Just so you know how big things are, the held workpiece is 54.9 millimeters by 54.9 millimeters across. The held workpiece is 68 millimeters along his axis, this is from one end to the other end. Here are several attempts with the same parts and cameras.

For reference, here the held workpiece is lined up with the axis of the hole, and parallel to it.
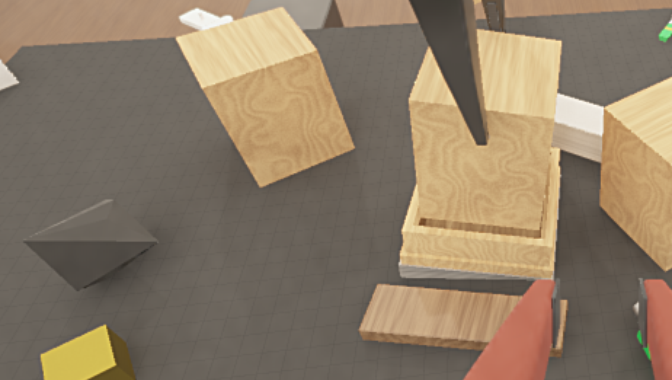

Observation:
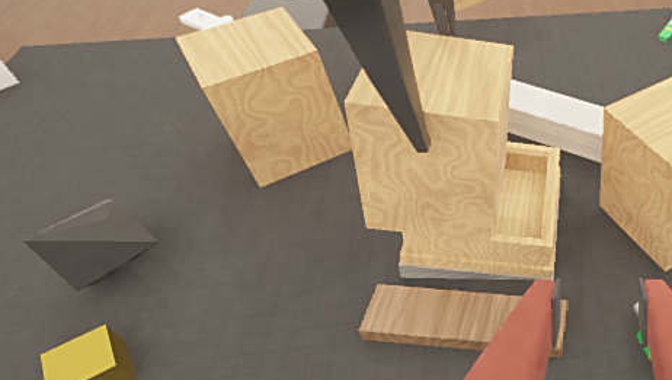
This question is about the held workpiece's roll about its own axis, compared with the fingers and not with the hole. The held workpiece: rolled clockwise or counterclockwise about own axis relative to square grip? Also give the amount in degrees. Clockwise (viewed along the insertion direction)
0.0°
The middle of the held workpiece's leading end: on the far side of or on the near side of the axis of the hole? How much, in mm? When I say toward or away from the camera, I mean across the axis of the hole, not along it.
Near side, 7.2 mm
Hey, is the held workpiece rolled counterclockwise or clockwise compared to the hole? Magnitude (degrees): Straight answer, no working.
0.0°
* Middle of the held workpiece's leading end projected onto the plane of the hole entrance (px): (441, 196)

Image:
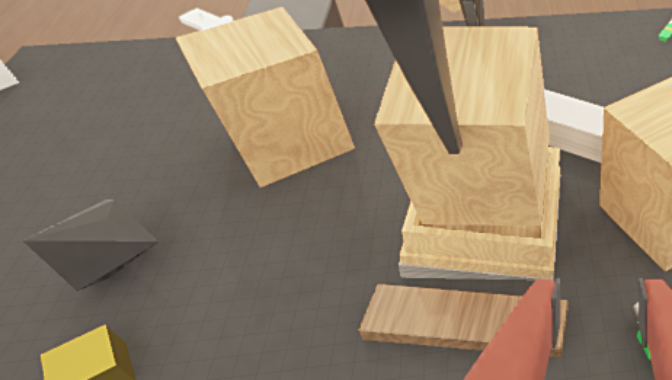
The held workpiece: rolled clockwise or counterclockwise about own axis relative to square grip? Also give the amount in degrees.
Clockwise, 0.7°
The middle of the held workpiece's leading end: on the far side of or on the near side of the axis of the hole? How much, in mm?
Near side, 2.7 mm
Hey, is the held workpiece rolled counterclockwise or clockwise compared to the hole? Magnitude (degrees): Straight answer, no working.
Clockwise, 0.3°
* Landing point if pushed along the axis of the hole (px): (489, 189)

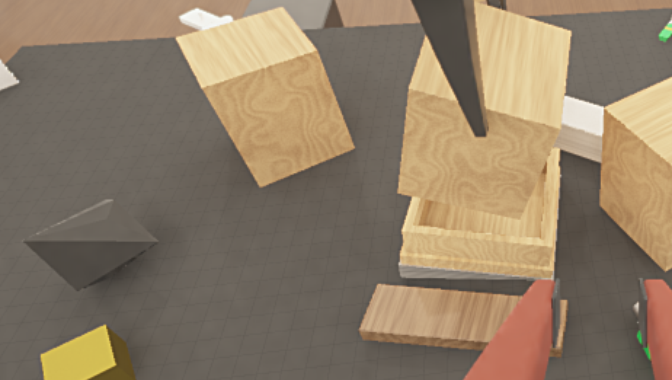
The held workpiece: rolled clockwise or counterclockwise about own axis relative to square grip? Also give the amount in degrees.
Counterclockwise, 0.8°
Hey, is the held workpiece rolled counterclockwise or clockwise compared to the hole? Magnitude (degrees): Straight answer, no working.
0.0°
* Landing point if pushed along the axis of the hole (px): (470, 184)

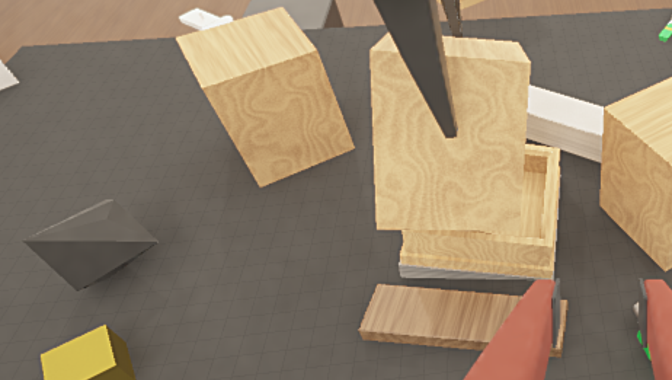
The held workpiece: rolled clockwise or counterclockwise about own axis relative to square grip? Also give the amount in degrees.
Counterclockwise, 1.0°
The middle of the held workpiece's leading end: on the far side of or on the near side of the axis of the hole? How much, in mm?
Near side, 28.4 mm
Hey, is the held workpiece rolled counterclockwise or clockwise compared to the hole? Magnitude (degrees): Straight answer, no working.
Counterclockwise, 8.8°
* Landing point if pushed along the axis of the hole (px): (452, 230)

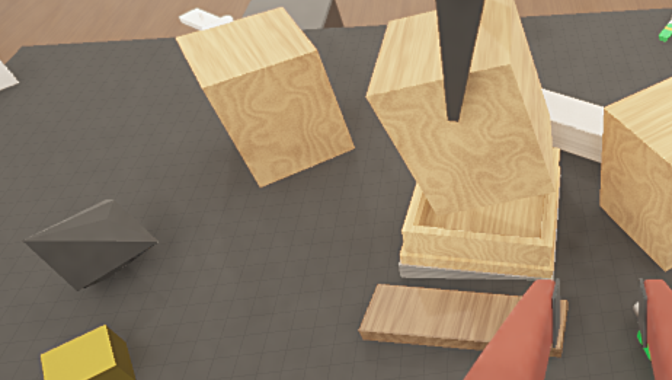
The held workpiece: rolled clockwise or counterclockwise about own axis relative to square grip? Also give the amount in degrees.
Counterclockwise, 1.0°
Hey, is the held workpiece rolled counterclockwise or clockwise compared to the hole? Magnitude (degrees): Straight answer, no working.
Counterclockwise, 5.9°
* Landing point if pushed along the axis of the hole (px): (496, 186)

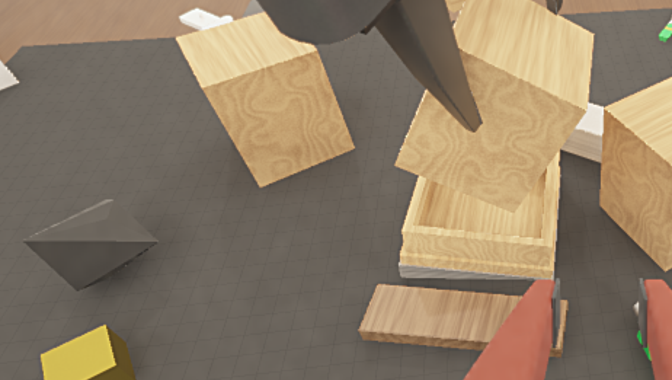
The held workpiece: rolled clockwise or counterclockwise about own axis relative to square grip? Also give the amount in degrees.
Counterclockwise, 13.7°
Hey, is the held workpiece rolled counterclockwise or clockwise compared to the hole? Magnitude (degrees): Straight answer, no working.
Clockwise, 2.3°
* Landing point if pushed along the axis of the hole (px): (468, 184)

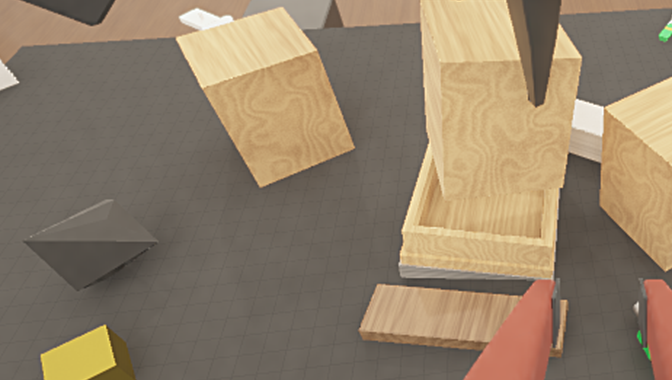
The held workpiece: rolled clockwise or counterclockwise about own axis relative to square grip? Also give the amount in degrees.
Clockwise, 15.9°
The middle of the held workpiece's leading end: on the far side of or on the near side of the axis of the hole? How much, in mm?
Far side, 5.1 mm
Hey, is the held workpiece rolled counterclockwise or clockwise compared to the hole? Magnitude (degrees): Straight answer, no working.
Counterclockwise, 19.7°
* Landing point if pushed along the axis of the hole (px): (491, 178)
